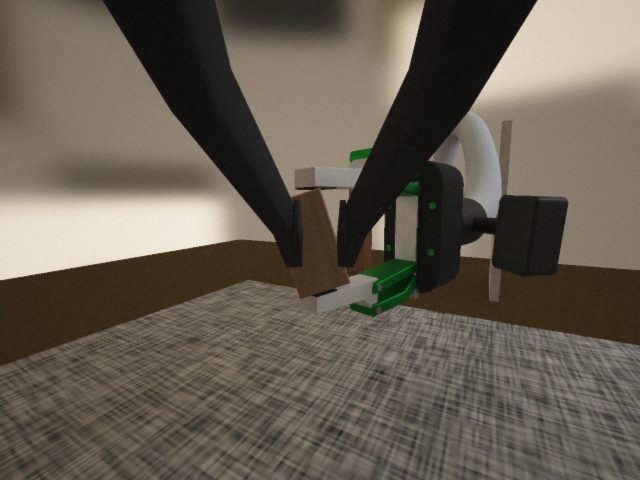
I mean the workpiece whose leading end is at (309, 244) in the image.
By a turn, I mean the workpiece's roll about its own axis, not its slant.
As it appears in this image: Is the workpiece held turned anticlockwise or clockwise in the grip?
Anticlockwise
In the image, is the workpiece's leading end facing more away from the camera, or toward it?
Toward
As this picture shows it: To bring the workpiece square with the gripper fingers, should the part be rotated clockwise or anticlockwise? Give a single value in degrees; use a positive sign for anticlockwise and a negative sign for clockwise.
-17
